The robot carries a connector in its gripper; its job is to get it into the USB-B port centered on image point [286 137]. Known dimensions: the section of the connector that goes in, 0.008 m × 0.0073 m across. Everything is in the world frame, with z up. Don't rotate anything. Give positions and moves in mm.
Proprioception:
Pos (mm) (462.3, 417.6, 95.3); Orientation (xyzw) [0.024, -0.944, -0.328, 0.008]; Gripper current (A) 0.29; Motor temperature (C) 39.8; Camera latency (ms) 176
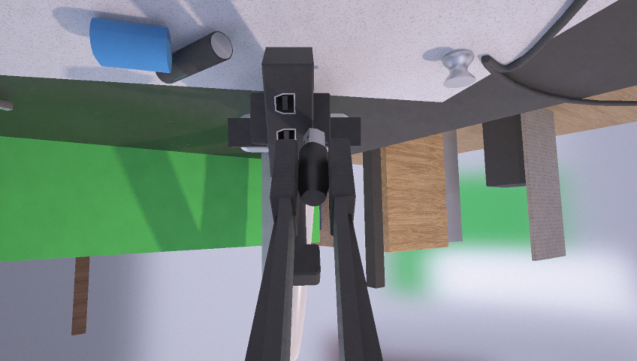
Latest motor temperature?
39.8 C
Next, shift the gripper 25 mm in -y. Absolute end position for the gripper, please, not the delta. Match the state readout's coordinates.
(462.3, 392.6, 95.3)
